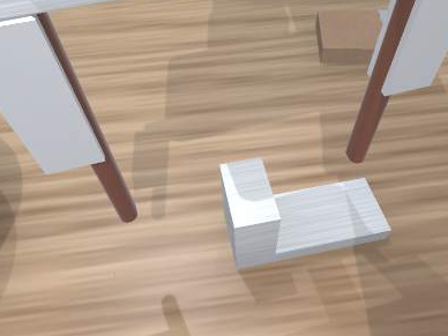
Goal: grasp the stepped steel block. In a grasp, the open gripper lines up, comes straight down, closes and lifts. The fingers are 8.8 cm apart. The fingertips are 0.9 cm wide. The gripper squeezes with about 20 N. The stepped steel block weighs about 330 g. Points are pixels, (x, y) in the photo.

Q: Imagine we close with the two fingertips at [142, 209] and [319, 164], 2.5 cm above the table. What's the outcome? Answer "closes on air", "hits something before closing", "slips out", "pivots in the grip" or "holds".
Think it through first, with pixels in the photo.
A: Way in: clear.
The fingers overlap it by 1.7 cm from their tips.
Width at the pads: 1.8 cm
Once gripped, the pads press on it head-on.
Weight: about 330 g
Center of mass: [279, 216], 2.2 cm horizontally from the middle of where it's gripped
The pads can hold that.
Answer: holds
